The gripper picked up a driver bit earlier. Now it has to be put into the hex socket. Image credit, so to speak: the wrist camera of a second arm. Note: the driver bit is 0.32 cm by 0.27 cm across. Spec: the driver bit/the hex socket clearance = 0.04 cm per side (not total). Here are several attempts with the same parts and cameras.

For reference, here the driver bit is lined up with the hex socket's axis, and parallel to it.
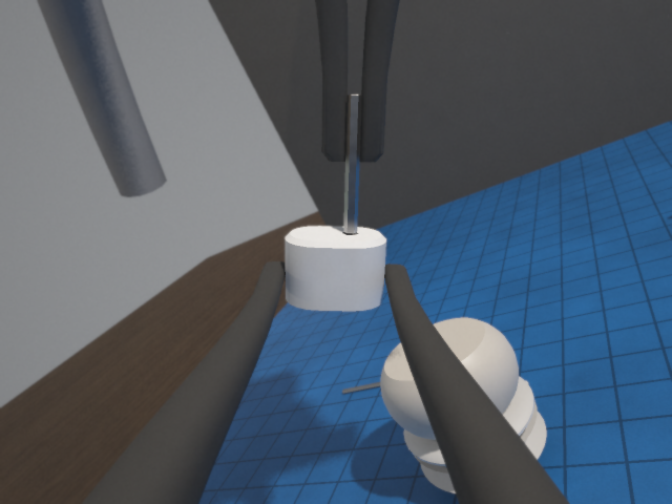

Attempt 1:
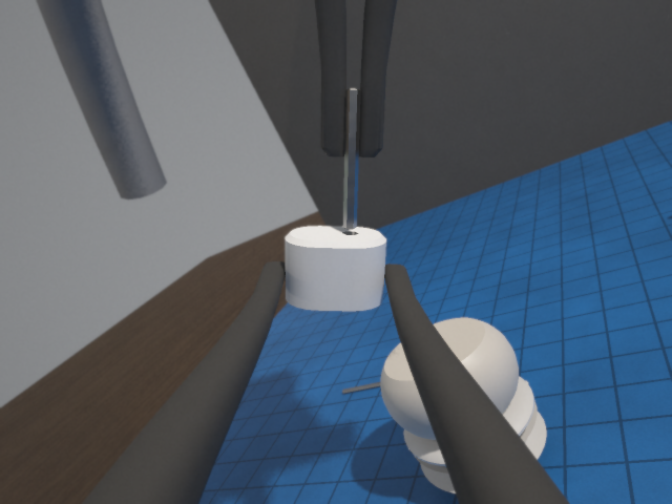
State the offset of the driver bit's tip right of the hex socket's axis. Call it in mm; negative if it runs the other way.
-0.2
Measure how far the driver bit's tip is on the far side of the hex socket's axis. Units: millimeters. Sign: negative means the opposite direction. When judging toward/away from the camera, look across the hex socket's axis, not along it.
0.0
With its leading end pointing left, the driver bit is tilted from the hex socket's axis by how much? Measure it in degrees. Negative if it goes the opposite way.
-0.2
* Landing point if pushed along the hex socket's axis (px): (349, 233)
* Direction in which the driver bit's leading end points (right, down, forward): [-0.02, 0.96, 0.29]
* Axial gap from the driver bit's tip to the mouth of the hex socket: 1.2 mm

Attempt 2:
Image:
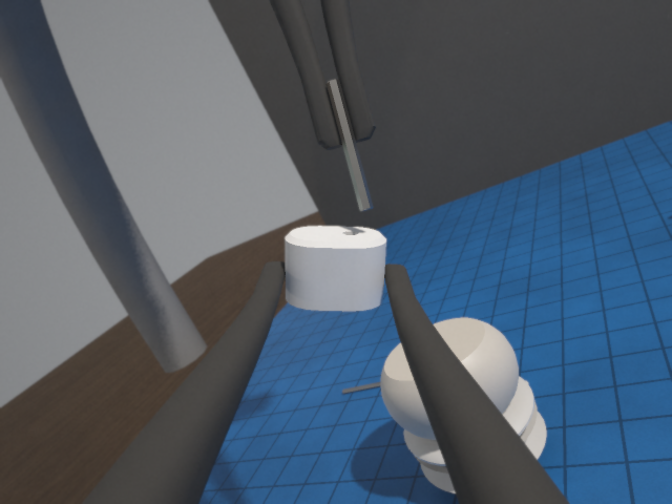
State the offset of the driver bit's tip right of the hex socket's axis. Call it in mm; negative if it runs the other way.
3.6
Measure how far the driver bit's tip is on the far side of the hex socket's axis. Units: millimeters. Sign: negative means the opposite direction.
-0.4
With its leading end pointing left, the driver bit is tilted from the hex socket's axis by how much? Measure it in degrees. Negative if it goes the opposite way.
-16.9
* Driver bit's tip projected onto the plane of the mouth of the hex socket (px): (365, 234)
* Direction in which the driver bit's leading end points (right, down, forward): [0.26, 0.97, -0.02]
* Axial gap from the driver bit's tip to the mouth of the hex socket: 5.7 mm

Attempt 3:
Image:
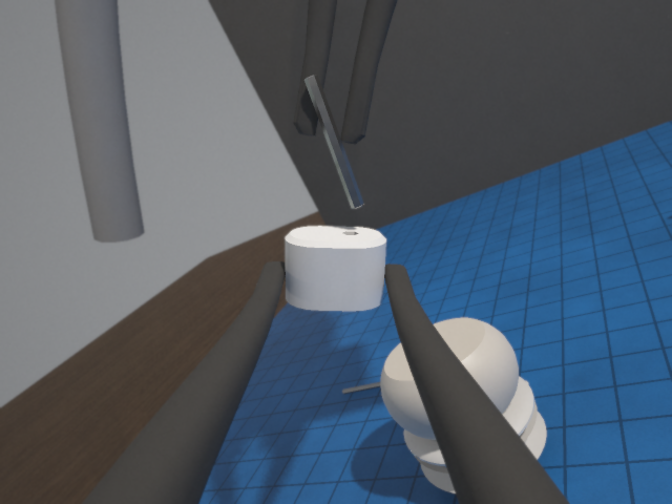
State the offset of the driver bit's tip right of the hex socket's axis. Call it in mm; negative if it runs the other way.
1.6
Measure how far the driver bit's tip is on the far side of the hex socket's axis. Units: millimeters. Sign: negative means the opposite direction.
2.4
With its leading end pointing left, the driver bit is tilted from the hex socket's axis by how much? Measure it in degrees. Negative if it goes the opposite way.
-21.5
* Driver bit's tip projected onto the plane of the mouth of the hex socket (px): (357, 230)
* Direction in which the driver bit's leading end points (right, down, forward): [0.35, 0.90, 0.26]
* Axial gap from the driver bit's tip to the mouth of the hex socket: 5.8 mm

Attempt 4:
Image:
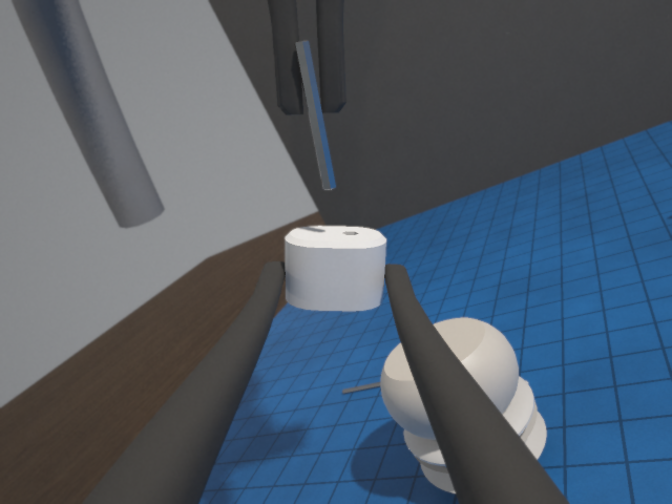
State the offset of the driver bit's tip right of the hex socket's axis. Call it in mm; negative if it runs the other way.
-5.0
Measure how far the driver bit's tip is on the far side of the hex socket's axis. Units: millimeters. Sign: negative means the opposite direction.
-2.3
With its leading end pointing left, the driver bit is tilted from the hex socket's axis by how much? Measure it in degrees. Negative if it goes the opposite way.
-11.7
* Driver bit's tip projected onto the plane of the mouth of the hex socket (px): (328, 235)
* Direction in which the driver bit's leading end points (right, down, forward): [0.18, 0.93, 0.31]
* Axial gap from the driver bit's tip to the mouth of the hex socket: 10.8 mm
